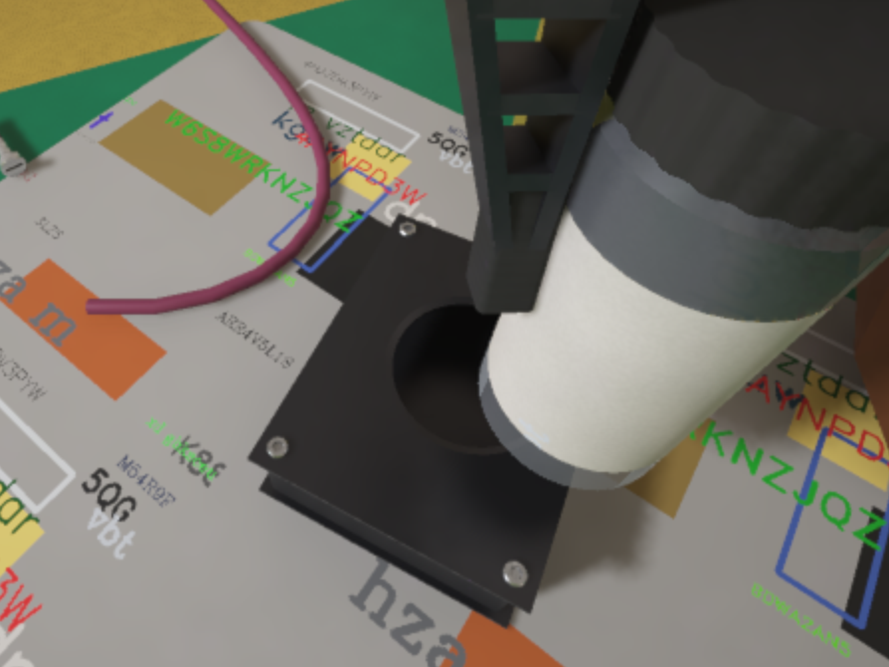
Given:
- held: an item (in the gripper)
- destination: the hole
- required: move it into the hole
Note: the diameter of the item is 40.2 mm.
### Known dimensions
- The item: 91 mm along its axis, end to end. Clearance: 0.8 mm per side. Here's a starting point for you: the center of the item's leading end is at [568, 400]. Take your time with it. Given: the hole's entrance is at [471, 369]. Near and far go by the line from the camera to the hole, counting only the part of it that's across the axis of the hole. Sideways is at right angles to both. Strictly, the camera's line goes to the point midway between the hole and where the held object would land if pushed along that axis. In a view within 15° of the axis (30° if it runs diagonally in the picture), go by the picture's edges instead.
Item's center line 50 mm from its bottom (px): [665, 260]
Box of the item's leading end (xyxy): [486, 331, 653, 482]
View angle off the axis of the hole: 29°
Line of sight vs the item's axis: 33°
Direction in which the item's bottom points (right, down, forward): [-0.03, 0.63, 0.78]
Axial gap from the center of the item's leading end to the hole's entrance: 2.15 cm
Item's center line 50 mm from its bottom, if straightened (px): [656, 268]
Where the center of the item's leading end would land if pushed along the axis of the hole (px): [544, 436]
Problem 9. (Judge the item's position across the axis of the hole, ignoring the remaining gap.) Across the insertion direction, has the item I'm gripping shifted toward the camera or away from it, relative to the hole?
It has shifted toward the camera.
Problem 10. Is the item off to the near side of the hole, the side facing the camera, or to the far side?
near
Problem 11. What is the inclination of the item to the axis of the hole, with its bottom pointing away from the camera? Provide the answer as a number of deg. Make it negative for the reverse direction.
-3
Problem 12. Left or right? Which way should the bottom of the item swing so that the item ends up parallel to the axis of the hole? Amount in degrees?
Right, 1°
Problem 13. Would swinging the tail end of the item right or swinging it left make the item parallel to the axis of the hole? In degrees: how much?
Left, 1°
